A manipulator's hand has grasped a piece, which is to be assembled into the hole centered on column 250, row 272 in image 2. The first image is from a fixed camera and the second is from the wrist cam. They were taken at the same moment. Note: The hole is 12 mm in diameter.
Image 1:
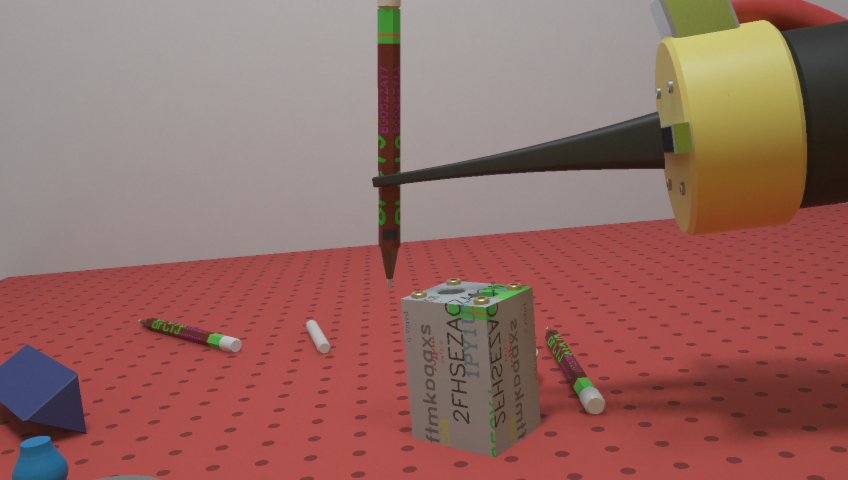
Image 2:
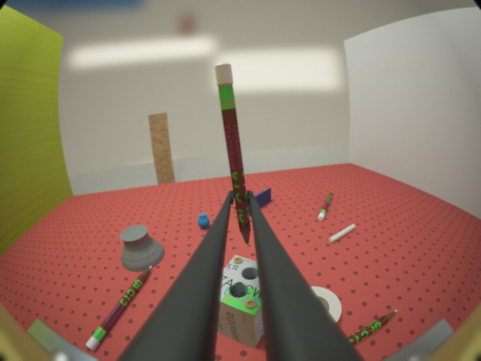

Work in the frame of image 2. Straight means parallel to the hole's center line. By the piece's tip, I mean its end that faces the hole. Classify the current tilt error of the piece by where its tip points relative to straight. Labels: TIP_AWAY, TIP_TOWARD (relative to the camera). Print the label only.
TIP_AWAY

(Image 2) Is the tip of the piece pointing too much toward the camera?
No

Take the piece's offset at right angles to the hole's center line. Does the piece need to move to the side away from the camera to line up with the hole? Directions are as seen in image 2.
No

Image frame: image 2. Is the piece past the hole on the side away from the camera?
Yes

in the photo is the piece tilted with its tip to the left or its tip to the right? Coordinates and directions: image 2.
right

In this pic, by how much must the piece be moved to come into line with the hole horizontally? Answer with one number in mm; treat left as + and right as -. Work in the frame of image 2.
-1.2 mm

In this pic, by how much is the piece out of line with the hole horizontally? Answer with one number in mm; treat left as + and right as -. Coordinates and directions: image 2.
+1.2 mm
